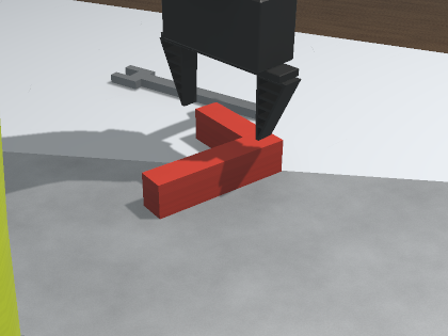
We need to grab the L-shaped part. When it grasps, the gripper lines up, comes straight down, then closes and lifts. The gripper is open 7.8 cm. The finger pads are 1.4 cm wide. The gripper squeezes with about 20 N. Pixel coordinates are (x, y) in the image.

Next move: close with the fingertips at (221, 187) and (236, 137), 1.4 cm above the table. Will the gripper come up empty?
Yes
